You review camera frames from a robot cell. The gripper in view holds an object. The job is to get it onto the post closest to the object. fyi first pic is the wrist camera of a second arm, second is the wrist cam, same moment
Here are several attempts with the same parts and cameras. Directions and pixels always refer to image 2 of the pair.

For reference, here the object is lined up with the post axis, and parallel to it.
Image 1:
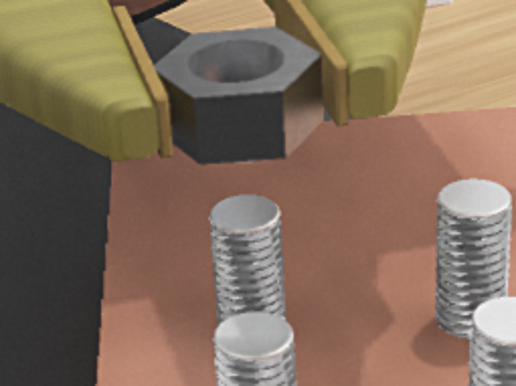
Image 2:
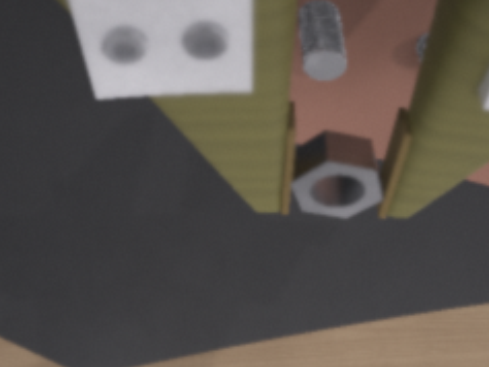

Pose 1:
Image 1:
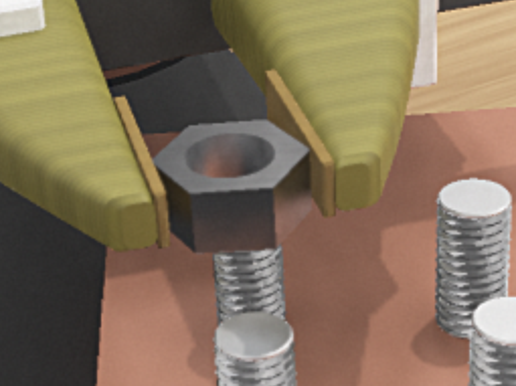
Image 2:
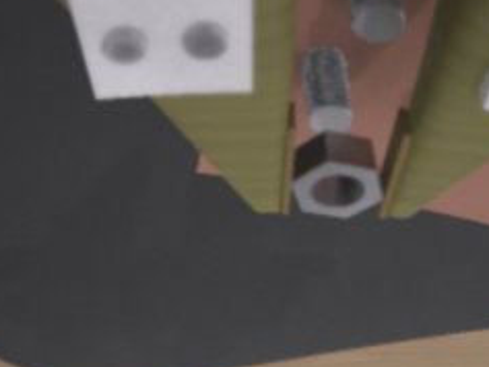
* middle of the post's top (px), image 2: (330, 121)
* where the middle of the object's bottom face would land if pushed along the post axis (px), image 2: (329, 108)

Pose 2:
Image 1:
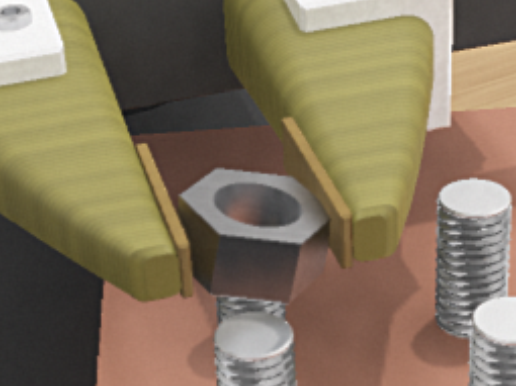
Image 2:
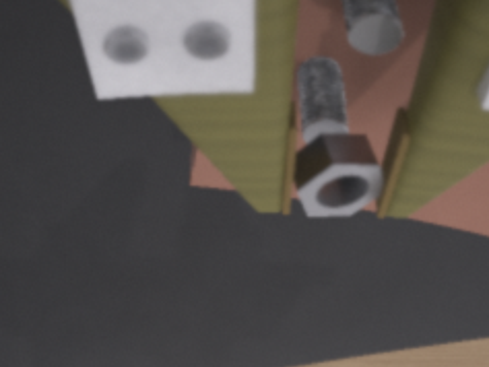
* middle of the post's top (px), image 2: (325, 135)
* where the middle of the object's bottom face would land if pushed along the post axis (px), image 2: (327, 128)

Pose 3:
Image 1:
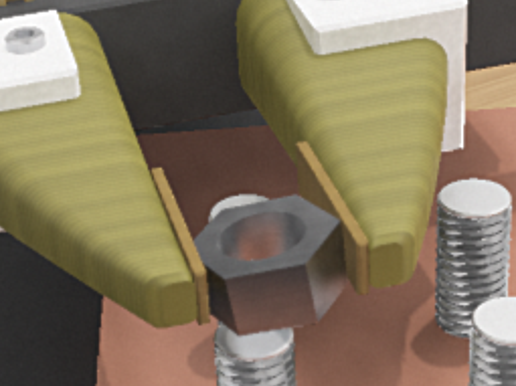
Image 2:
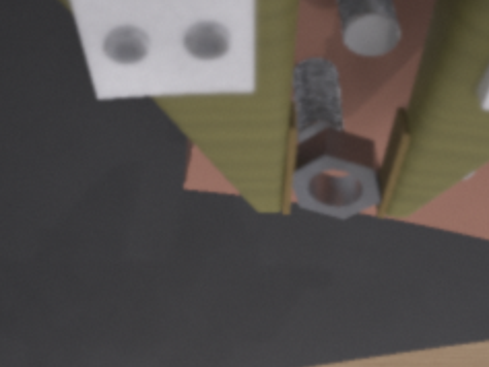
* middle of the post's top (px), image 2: (321, 138)
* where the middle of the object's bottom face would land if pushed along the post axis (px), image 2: (335, 139)
